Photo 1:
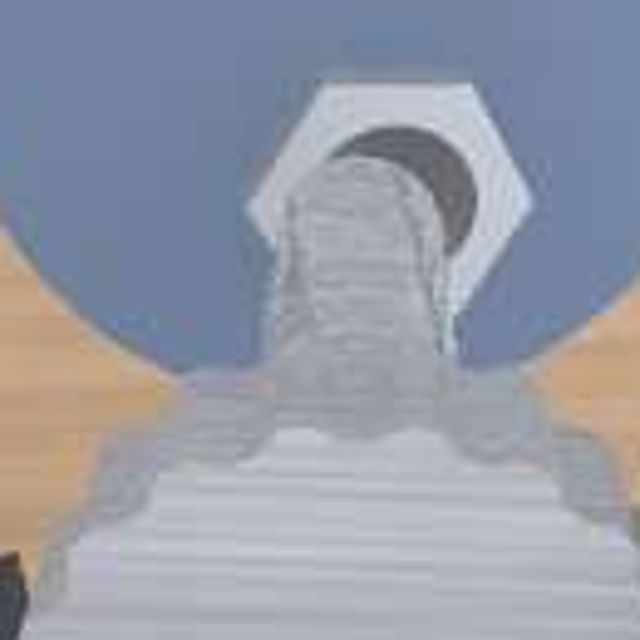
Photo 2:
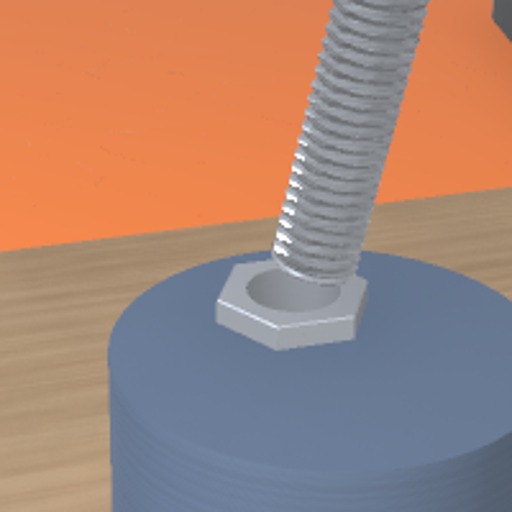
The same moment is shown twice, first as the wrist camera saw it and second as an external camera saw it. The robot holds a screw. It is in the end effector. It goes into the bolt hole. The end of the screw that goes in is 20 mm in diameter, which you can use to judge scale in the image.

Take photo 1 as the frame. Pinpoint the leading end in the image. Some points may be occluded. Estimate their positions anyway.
(360, 233)

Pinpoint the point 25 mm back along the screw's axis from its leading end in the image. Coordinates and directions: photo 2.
(338, 163)

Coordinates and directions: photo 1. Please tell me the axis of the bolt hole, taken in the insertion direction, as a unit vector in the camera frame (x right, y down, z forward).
[-0.26, -0.46, 0.85]

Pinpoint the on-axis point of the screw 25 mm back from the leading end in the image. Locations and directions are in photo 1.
(359, 306)

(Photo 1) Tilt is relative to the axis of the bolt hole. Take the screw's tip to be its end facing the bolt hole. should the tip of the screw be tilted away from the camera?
no

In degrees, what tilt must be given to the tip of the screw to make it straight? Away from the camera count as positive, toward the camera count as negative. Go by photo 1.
-8°

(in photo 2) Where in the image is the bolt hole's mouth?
(293, 289)

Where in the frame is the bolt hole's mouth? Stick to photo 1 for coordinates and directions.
(392, 207)

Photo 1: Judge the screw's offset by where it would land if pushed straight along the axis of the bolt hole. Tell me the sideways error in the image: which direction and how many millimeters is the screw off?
Left, 5 mm

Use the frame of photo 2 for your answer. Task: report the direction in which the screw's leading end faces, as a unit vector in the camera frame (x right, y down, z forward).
[-0.22, 0.84, 0.50]

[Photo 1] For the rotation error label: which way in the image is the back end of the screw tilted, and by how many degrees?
Left, 7°

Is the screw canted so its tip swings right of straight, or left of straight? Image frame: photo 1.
Right

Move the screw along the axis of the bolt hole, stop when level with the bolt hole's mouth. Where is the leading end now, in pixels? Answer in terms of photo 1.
(353, 216)

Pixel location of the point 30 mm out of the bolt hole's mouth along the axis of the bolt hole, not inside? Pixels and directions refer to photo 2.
(297, 165)

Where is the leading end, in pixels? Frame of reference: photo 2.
(312, 263)

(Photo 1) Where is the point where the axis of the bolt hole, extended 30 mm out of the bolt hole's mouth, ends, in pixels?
(441, 313)

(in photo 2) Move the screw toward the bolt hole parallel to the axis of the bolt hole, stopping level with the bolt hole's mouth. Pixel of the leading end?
(312, 284)

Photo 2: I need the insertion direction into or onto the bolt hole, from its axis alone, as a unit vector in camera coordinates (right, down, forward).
[-0.03, 0.87, 0.49]

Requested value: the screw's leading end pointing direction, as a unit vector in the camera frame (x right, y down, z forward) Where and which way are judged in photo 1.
[-0.10, -0.39, 0.92]

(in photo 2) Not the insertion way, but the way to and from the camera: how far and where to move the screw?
3 mm closer to the camera

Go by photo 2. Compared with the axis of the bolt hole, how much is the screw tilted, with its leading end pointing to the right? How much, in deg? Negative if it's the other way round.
-11
